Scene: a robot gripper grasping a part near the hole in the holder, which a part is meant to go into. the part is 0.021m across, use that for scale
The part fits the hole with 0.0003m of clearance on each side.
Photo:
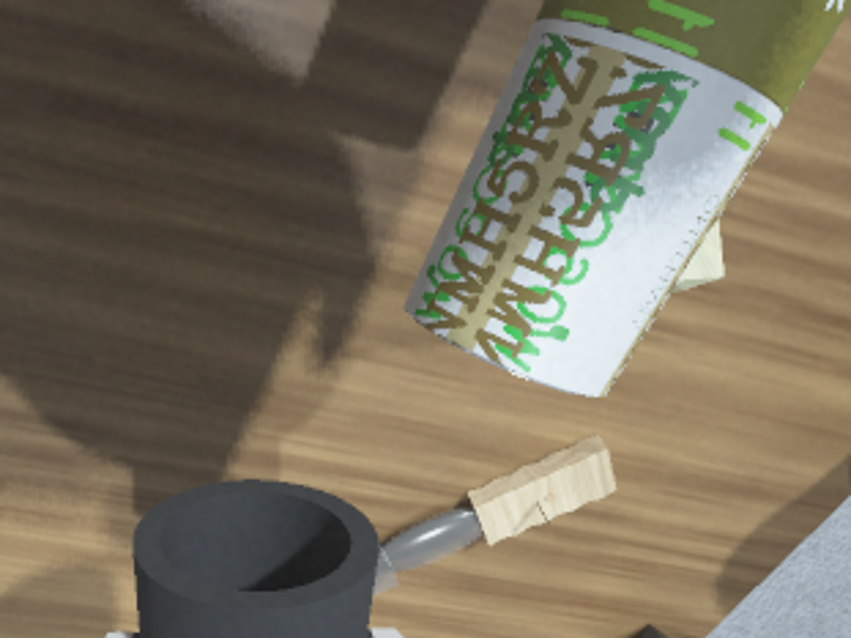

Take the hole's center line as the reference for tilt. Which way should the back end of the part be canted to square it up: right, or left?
It should be canted left.
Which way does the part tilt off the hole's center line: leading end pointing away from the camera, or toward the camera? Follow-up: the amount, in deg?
8° toward
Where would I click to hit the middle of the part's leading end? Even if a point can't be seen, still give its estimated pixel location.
(501, 351)
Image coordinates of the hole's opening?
(254, 537)
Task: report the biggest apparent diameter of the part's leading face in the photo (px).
219
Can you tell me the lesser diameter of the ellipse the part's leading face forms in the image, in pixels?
32
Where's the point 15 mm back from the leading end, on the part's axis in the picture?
(592, 183)
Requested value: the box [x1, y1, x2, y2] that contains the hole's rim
[160, 491, 351, 591]
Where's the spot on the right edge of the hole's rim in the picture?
(350, 546)
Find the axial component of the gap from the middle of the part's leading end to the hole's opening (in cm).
2.06
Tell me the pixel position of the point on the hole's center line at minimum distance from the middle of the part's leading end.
(260, 355)
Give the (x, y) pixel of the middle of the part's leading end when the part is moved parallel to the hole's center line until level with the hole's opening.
(462, 535)
